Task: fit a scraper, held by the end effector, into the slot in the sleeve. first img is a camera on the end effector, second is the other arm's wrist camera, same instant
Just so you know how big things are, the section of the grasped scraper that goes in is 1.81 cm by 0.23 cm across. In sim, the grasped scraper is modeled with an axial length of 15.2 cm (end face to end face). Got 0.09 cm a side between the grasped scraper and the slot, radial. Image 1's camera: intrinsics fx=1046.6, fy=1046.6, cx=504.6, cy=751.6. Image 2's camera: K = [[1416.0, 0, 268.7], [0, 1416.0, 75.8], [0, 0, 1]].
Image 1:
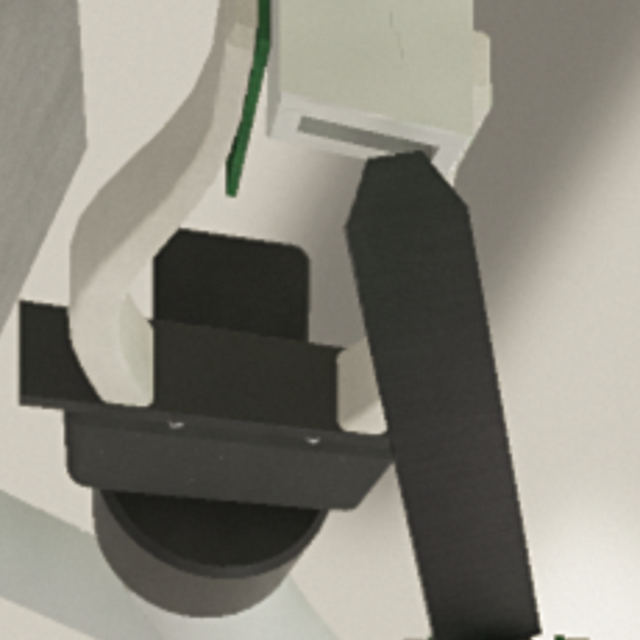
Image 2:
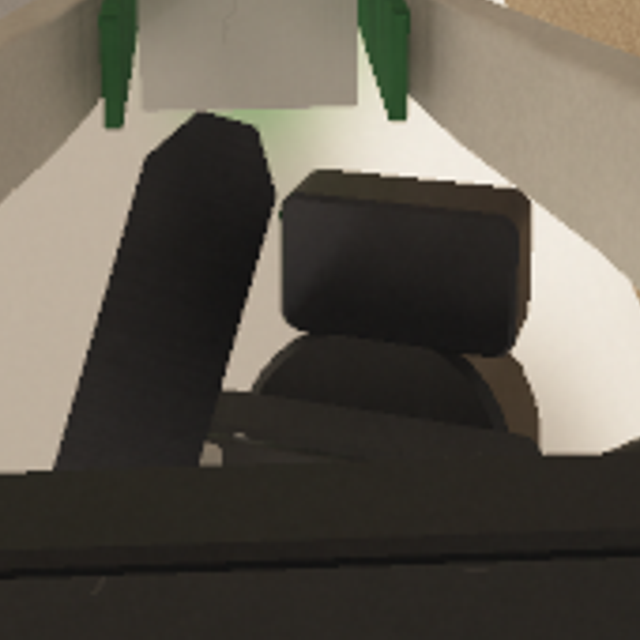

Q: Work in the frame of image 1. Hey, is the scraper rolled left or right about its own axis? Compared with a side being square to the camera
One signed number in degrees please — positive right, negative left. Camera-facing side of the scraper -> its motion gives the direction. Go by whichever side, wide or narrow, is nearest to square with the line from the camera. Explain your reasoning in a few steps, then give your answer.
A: Across its tip, its midline runs from (366, 158) to (420, 150)
Square to the camera, that would run from (366, 160) to (421, 149)
So it's rolled about 15° right
Answer: 15
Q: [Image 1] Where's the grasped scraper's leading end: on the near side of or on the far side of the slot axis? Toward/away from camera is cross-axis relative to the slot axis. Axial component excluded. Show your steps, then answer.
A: Image 1: tip at (394, 154), slot at (369, 139)
Image 2: tip at (228, 118), slot at (248, 99)
Let g be the gap along the axis, d the offset away from image 1's camera, and s the offset to the right in image 1
s ≈ 3.5 mm
In image 1 it looks 1.6 mm out along the axis: 0.87 g + 0.49 d - 0.01 s = 1.6
In image 2 it looks 2.4 mm out along the axis: 0.97 g + 0.25 d - 0.06 s = 2.4
Solving: g = 3.4 mm, d = -2.7 mm
Answer: Near side
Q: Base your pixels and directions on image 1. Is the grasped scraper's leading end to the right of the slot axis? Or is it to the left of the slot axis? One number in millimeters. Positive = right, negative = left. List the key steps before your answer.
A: Tip at (394, 154), slot at (369, 139)
Gap along the axis ≈ 3.4 mm
Pushed straight in, it lands at (394, 129)
Its miss has a component of 25.1 px right
Scale that way ≈ 7.17 px/mm
Offset = 25.1 / 7.17 = 3.5 mm
Answer: 3.5
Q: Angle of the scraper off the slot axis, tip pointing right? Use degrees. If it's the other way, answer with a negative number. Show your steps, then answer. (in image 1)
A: Tip at (394, 154)
50 mm back along its center line: (463, 511)
If it were straight, that would be at (391, 513)
The difference has a component of 77.5 px right
At about 6.74 px/mm, that's 77.5 / 6.74 = 11.5 mm
Its tail end leans asin(11.5 / 50) = 13° that way, so its tip points left
Answer: -13
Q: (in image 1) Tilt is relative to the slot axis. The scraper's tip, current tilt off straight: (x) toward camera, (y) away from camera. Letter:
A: x
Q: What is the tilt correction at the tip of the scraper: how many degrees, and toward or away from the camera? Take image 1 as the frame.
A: 19° away from the camera
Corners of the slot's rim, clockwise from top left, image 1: (301, 115), (440, 146), (431, 161), (296, 131)
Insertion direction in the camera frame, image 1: [0.01, -1.00, -0.01]
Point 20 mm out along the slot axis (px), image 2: (251, 245)
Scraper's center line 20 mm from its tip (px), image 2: (185, 264)
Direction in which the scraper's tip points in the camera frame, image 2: [0.28, -0.96, 0.04]
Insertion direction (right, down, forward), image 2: [-0.02, -0.97, -0.24]
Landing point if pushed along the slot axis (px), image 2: (227, 92)
